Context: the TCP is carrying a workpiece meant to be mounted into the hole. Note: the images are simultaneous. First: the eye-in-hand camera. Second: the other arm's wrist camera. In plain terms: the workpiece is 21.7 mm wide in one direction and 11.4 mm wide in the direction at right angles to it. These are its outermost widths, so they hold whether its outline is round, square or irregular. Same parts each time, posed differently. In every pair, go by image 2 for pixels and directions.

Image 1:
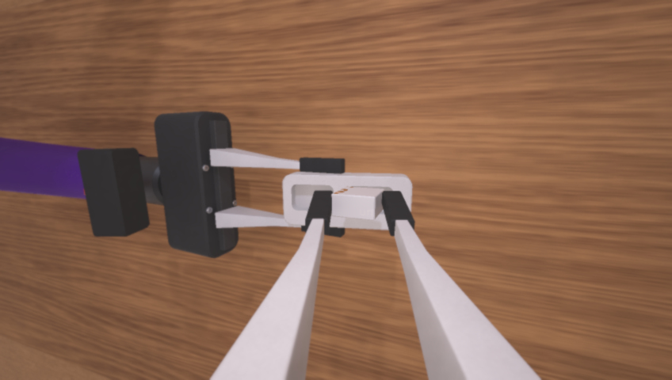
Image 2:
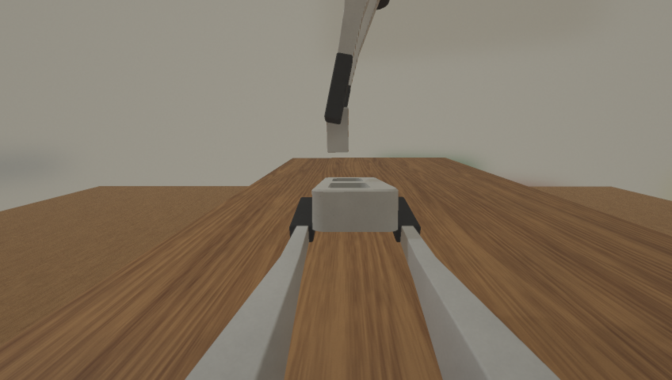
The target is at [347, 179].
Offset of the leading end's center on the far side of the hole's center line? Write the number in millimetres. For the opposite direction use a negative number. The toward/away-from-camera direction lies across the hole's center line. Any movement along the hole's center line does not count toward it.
-2
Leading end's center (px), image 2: [338, 149]
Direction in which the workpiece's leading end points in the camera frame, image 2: [0.01, 0.96, 0.29]

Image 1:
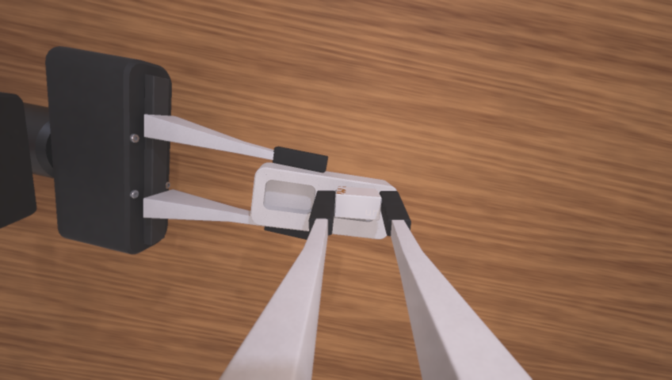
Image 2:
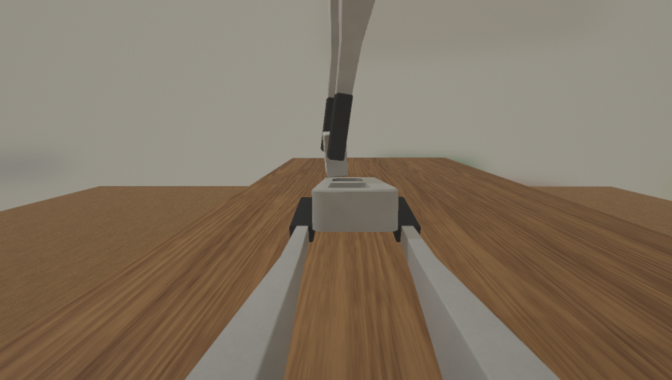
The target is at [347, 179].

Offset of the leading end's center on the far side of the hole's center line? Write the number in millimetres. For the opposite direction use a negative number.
-1
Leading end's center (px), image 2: [336, 172]
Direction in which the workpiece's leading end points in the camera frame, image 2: [0.06, 0.96, 0.27]

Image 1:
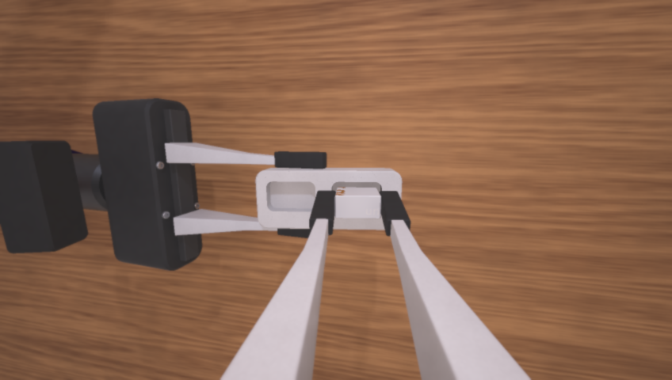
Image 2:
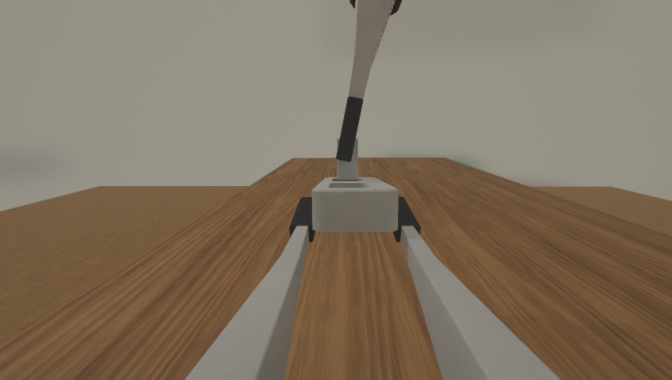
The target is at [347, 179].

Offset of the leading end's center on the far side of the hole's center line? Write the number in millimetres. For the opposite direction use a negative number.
0
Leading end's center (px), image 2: [347, 179]
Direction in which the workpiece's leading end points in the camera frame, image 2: [0.00, 1.00, 0.10]

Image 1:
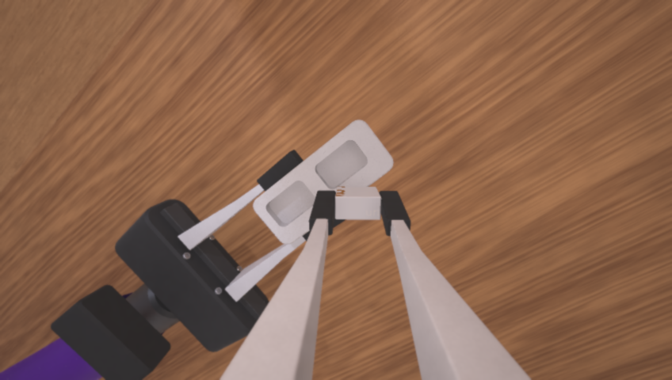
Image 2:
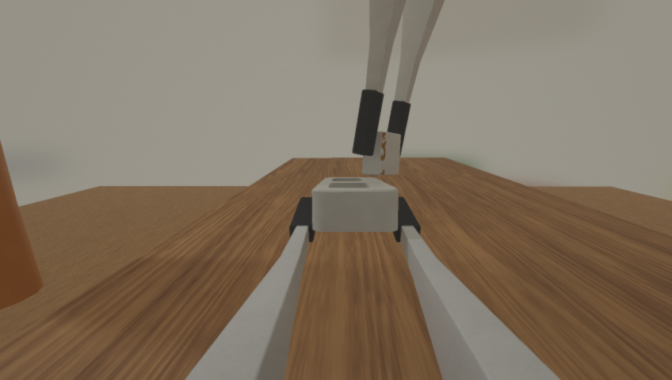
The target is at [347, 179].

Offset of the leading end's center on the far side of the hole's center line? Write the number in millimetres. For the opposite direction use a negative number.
-2
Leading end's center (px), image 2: [380, 174]
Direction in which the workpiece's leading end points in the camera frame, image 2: [-0.03, 0.99, 0.12]
